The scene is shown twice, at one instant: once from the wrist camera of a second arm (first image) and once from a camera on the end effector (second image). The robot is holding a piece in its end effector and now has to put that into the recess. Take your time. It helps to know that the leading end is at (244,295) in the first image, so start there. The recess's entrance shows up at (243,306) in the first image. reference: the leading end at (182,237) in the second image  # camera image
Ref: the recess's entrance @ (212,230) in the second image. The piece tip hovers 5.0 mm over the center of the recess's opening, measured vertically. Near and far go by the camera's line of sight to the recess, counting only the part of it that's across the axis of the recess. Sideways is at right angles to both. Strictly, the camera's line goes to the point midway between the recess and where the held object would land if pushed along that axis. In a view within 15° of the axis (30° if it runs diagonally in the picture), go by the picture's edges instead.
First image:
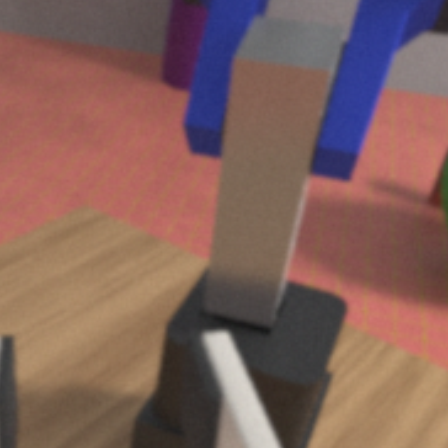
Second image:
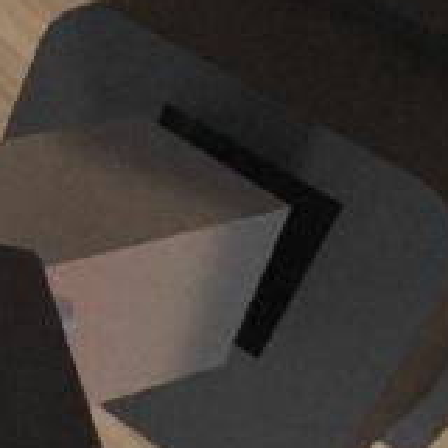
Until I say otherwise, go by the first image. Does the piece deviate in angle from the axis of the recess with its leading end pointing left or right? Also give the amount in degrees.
right, 2°
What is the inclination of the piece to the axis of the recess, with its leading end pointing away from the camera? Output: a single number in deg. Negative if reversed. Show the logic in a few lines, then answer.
If it were straight, the piece would be seen about 58° from end-on
It's seen about 46° from end-on
Its back end leans 58 - 46 = 12° towards the camera, so its leading end points away from the camera
=> 12
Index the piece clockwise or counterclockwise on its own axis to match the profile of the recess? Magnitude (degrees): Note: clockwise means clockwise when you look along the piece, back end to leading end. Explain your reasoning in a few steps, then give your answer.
Across its leading end, its midline runs from (212,288) to (278,303)
Matched to the recess, that would run from (212,286) to (278,305)
So it's rolled about 5° counterclockwise
=> clockwise, 5°
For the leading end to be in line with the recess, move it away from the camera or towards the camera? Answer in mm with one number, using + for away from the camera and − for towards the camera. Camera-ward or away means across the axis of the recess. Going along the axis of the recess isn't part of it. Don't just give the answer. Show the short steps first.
The first image: leading end at (244,295), recess at (243,306)
The second image: leading end at (182,237), recess at (212,230)
Let g be the gap along the axis, d the offset away from the first image's camera, and s the offset to the right in the first image
s ≈ -0.3 mm
In the first image it looks 3.6 mm out along the axis: 0.84 g + 0.55 d = 3.6
In the second image it looks 3.1 mm out along the axis: 0.54 g - 0.5 d + 0.68 s = 3.1
Solving: g = 5.0 mm, d = -1.2 mm
=> 1.2
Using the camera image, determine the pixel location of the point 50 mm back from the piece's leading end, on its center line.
(269,163)
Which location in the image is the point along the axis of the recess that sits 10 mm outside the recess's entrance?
(249,281)
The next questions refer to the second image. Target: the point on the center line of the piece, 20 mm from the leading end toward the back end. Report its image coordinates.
(62,267)
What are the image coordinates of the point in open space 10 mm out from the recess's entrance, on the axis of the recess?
(169,256)
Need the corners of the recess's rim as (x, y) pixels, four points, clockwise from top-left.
(165,101), (344,204), (258,359), (96,253)
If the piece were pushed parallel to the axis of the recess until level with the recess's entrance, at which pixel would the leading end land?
(203,225)
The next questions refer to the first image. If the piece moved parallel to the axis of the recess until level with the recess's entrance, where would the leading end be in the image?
(241,308)
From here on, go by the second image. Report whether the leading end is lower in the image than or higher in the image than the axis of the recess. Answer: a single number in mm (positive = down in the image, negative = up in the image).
-1.0
